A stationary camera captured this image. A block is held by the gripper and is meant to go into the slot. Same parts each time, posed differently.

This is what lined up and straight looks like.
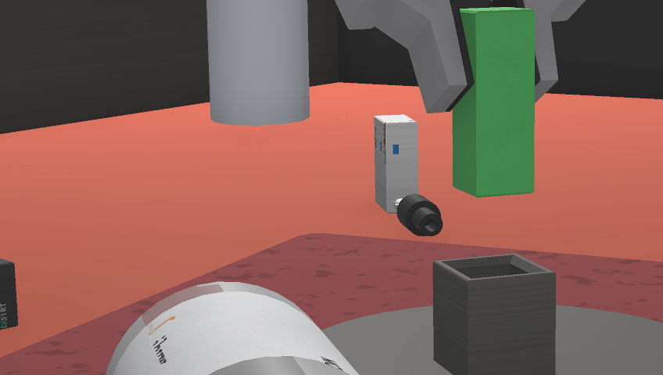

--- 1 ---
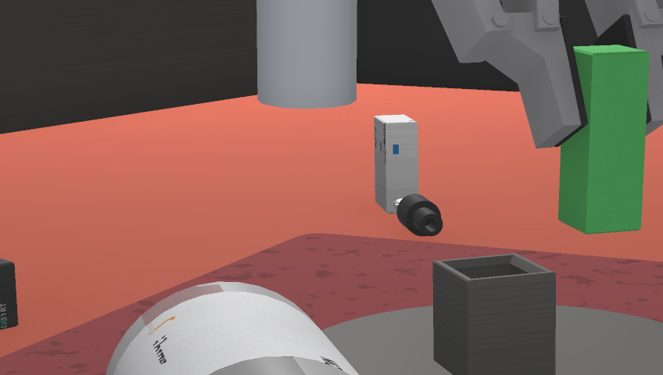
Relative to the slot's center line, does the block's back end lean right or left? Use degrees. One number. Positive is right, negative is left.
2
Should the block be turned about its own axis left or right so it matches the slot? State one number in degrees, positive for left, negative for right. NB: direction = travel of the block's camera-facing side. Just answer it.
0
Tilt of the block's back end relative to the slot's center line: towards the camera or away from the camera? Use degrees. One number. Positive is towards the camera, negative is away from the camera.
2
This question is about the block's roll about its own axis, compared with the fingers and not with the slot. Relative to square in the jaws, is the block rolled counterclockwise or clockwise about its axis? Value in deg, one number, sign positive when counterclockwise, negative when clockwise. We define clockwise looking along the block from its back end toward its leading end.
0
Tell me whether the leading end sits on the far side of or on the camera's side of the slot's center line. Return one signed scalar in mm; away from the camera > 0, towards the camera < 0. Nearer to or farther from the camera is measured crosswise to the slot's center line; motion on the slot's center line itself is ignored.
10

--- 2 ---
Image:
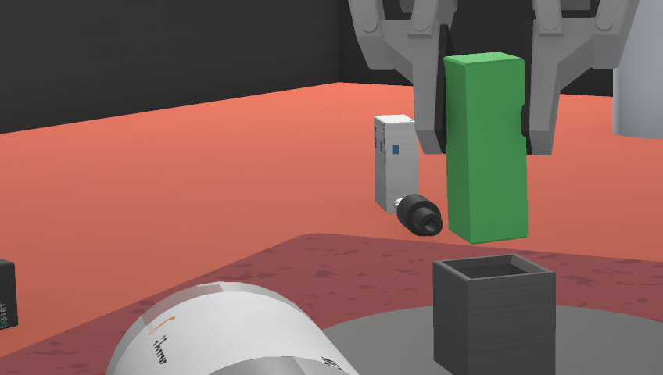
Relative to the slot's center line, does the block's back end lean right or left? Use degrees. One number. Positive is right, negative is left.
-2
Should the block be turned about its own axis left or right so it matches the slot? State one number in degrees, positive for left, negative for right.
-1
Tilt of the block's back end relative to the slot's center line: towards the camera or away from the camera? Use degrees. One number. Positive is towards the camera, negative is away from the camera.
3
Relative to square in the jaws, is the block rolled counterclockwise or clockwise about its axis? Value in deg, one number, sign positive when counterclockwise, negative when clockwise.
28
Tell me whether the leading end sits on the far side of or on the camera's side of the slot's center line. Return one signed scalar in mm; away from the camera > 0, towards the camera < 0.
3

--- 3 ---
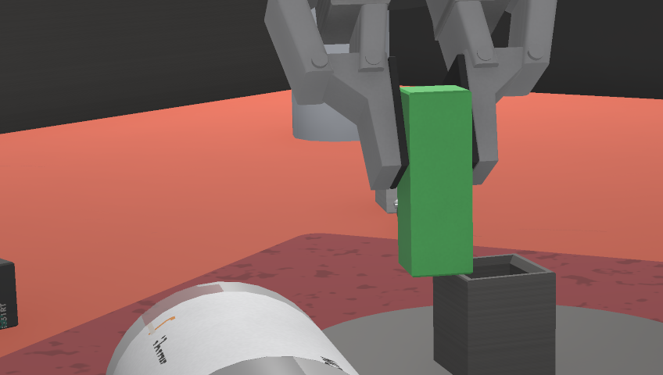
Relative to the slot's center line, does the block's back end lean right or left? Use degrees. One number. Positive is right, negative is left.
0
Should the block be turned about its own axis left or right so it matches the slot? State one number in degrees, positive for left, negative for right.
-8
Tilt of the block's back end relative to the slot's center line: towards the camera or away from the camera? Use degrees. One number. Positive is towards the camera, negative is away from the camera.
0
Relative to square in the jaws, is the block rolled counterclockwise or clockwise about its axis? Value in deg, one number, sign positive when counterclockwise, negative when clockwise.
0
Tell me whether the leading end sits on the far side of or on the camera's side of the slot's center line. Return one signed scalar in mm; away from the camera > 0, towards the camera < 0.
-7

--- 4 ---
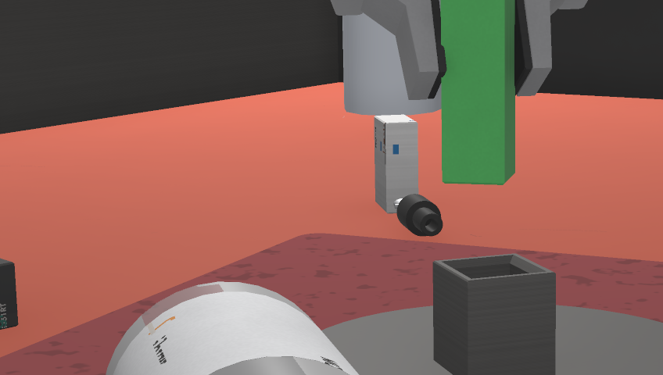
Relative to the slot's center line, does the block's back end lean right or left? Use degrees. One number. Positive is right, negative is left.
0
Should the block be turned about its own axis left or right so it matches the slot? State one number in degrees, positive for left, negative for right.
-34
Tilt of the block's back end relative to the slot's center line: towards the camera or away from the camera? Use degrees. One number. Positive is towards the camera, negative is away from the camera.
0
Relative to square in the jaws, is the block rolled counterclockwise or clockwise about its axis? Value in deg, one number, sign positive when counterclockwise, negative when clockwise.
-24
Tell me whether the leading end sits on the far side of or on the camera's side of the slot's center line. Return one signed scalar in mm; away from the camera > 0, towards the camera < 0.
-4

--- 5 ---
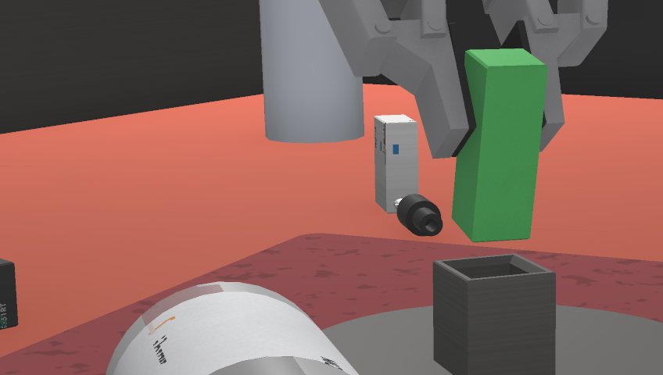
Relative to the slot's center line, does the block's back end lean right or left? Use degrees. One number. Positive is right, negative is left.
5
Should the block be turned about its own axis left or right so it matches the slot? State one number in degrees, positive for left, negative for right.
-2
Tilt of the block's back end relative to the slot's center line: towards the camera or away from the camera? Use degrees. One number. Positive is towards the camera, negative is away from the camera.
11
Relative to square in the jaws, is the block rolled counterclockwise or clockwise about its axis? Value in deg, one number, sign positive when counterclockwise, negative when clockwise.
1
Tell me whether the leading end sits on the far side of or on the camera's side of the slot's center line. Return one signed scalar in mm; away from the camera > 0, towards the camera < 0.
2
